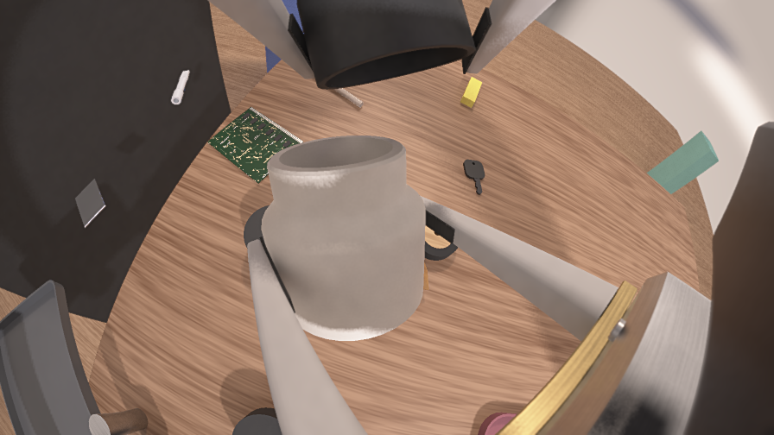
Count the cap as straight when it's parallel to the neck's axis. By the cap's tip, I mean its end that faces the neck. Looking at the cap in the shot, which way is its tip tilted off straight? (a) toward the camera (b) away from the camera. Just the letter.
a
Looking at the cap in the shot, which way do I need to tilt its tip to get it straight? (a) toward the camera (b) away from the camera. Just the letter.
b
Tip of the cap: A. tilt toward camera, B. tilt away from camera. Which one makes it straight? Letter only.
B
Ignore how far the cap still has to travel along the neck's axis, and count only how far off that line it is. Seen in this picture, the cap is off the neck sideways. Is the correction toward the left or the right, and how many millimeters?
Toward the left, 21 mm
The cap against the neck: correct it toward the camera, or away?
toward the camera
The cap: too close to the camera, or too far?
Too far
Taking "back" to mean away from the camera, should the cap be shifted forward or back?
forward
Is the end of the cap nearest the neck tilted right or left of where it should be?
right
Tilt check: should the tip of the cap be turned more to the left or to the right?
left
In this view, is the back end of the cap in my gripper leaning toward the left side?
Yes
